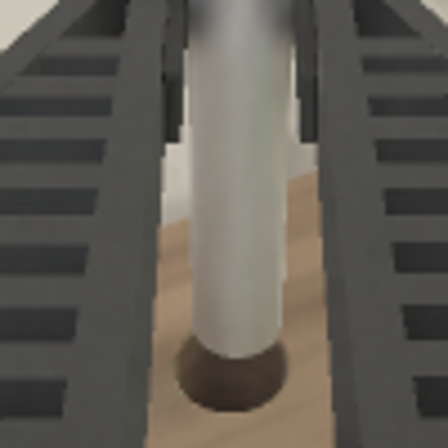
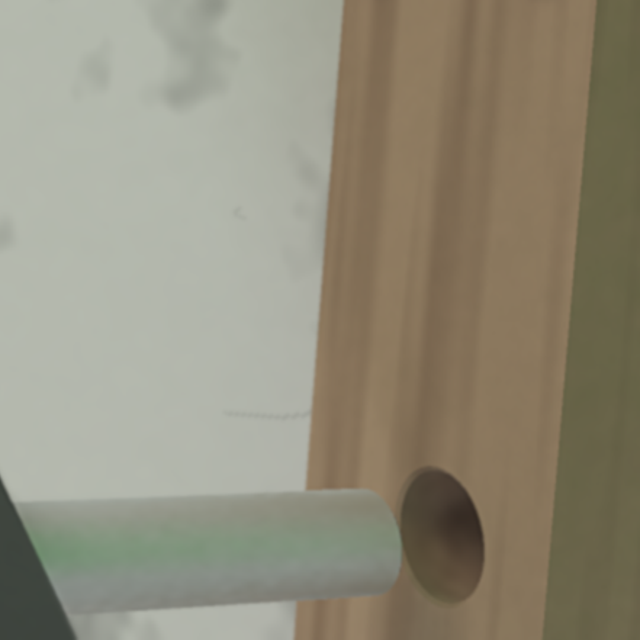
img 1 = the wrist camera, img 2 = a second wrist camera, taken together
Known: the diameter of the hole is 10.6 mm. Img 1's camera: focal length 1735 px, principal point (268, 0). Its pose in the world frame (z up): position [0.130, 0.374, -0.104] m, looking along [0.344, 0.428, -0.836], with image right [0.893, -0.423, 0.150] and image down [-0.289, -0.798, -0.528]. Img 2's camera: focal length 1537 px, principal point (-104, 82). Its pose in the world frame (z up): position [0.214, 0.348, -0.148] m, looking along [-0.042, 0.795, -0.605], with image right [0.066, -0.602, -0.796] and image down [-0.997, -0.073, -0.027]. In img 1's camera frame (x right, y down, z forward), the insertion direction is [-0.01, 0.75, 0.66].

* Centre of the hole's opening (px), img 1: (231, 364)
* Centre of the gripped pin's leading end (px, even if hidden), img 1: (236, 324)
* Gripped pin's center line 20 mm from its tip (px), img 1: (238, 176)
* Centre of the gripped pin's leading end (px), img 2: (372, 541)
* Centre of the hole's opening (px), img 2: (437, 536)
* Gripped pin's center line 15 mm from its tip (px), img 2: (210, 549)
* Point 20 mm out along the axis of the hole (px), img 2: (226, 548)
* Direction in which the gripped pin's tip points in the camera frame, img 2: [0.94, 0.06, 0.33]
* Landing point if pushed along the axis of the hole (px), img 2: (444, 537)
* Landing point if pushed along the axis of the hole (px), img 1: (237, 370)
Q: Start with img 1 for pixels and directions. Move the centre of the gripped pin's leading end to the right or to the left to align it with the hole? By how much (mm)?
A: 1 mm left
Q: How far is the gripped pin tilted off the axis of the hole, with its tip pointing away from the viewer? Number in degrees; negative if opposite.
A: 0
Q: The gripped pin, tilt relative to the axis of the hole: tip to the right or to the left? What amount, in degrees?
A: 0°
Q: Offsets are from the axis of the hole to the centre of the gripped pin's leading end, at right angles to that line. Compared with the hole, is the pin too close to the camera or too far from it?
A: Too close
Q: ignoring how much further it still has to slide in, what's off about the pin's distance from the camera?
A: it's too close
